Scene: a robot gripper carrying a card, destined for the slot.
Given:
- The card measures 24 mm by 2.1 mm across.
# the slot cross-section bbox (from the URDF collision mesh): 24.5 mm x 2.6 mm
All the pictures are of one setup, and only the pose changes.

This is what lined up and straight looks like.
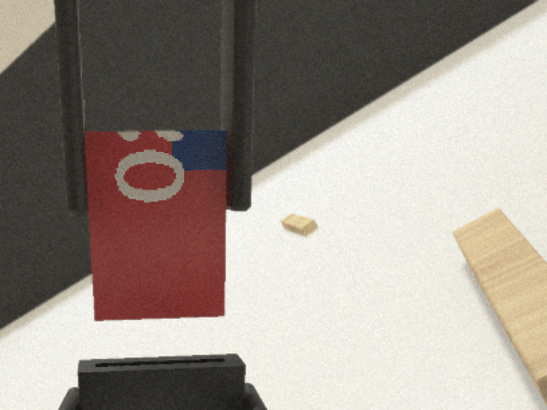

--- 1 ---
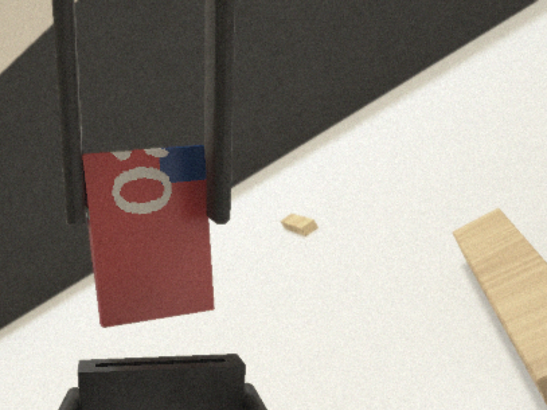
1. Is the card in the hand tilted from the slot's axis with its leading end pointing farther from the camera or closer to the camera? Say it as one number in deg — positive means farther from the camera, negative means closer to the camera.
0

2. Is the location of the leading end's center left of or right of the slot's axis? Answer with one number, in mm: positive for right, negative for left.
-0.2

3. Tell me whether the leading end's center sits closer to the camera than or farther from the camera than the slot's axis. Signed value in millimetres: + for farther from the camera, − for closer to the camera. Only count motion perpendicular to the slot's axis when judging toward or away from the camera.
11.6

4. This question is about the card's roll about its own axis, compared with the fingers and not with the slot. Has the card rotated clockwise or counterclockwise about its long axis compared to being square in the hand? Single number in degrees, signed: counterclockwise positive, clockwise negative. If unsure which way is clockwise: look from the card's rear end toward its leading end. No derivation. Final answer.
16

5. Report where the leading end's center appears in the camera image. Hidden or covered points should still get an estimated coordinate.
(158, 318)

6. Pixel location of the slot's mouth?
(160, 362)

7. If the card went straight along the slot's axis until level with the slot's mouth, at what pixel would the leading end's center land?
(159, 347)

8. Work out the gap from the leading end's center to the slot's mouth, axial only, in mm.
6.1

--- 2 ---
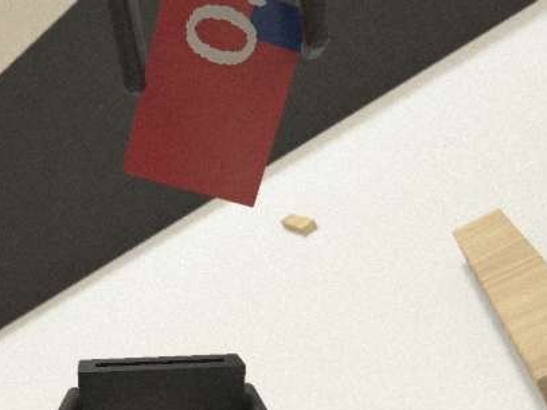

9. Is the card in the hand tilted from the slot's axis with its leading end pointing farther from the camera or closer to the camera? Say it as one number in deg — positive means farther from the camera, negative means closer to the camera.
-1

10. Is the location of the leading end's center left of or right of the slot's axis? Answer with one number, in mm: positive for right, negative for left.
5.5

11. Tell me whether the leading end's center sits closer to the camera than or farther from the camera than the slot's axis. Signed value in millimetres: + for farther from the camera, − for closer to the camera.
2.2

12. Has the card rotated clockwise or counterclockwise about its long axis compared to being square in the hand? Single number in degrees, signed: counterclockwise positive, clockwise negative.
12

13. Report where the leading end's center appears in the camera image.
(188, 190)

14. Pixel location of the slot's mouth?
(160, 362)

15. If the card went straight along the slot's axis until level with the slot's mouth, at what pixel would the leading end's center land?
(189, 359)

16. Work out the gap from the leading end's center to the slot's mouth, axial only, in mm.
30.9

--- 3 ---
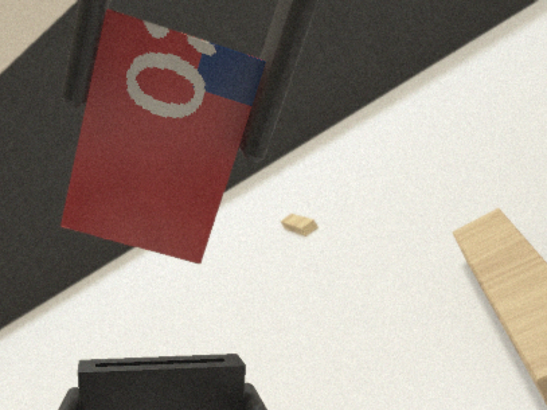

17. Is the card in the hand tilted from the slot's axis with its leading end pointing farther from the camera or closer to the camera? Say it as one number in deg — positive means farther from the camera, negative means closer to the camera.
11

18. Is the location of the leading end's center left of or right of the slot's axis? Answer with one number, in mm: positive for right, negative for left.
-4.6

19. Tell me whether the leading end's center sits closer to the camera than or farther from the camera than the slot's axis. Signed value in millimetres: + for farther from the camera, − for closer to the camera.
-7.4

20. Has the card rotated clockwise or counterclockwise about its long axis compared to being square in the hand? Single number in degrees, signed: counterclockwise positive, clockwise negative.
0

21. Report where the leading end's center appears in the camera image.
(131, 244)

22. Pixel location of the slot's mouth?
(160, 362)

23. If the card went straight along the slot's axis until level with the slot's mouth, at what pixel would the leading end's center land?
(136, 374)

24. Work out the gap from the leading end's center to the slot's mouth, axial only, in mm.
22.6

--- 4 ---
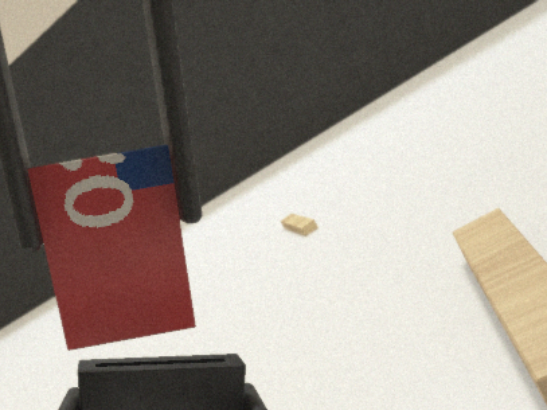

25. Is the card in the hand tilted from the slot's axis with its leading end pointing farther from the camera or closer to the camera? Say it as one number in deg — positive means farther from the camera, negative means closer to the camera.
0

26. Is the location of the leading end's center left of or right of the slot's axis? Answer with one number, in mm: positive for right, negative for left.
-5.2

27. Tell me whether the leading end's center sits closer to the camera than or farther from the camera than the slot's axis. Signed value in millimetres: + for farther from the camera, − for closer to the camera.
-0.6

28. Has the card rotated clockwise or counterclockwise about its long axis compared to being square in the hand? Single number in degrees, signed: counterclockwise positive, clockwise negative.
0

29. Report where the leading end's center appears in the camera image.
(131, 338)

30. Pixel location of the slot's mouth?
(160, 362)

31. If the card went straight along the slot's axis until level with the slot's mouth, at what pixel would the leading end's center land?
(132, 364)

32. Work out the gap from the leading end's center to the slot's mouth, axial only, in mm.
5.0

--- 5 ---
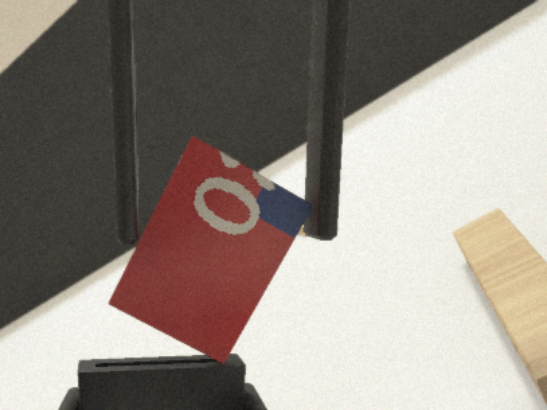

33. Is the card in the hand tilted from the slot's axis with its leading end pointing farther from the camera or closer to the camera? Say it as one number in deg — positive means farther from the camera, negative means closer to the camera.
-2

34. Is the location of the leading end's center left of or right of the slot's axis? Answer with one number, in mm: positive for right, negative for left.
1.2

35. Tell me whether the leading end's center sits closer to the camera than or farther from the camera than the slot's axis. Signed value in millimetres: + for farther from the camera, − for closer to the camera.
-1.4

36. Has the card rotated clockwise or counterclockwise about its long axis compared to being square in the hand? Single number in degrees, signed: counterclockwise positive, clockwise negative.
0

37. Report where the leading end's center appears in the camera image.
(166, 333)

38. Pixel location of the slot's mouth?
(160, 362)

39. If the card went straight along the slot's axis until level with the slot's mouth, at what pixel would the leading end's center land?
(166, 364)

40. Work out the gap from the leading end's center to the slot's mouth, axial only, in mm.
5.9

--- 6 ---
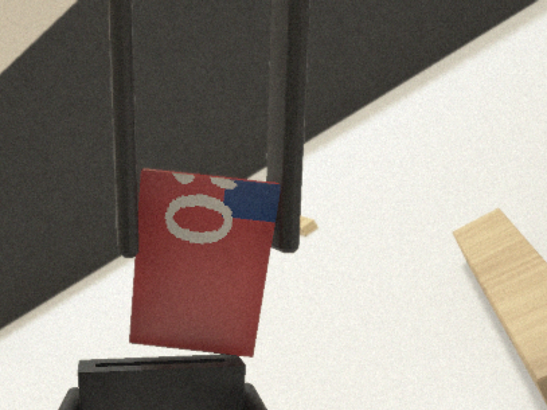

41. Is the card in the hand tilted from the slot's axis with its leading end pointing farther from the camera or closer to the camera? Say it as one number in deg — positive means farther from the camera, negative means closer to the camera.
8

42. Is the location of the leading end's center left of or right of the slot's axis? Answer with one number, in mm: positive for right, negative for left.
5.8

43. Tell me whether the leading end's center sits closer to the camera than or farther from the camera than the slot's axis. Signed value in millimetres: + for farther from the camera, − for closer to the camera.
3.7

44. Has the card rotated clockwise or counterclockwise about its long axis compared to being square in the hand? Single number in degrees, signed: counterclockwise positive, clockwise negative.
-10

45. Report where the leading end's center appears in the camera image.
(191, 348)

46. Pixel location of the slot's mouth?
(160, 362)

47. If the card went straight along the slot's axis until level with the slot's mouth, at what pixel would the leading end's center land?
(191, 357)

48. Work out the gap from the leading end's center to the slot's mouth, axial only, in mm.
1.6

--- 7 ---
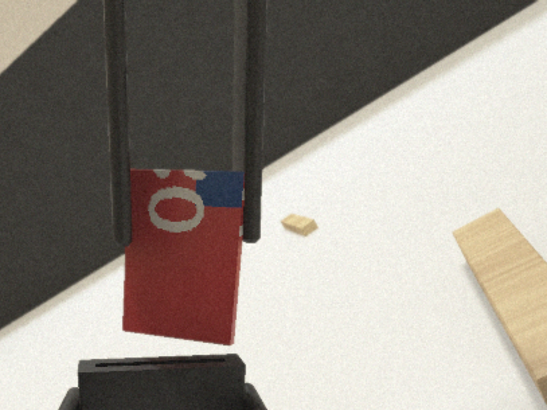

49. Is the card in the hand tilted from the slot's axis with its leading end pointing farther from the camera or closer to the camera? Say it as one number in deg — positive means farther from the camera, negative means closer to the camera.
-4

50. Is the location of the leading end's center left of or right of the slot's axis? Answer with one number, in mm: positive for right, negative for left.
3.1

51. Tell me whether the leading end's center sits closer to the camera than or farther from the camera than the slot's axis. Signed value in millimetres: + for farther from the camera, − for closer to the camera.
10.0

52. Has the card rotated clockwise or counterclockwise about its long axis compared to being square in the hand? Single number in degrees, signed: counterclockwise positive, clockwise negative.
-31

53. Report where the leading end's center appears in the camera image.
(176, 337)

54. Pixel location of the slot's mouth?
(160, 362)

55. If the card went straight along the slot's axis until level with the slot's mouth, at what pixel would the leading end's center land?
(176, 349)

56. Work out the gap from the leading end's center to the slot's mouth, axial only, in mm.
2.4
